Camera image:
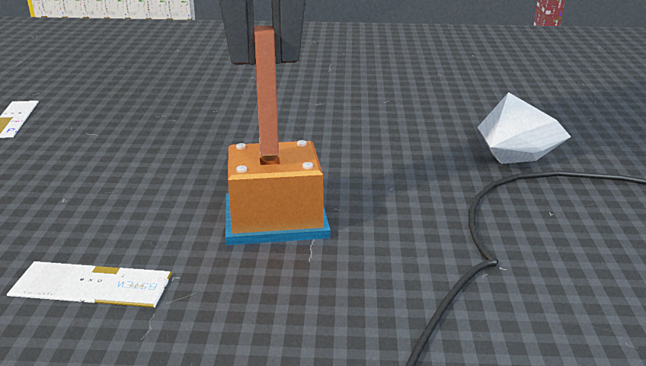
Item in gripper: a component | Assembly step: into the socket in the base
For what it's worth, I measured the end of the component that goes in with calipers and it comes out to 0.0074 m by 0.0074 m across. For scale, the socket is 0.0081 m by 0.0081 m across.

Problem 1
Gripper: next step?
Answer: It's lined up and straight, so push it straight in.
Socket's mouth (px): (269, 160)
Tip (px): (269, 159)
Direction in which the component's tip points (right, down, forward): [0.01, 0.91, 0.41]
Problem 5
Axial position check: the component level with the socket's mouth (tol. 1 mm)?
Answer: Yes
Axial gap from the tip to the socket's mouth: 0.6 mm
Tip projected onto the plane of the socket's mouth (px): (269, 160)
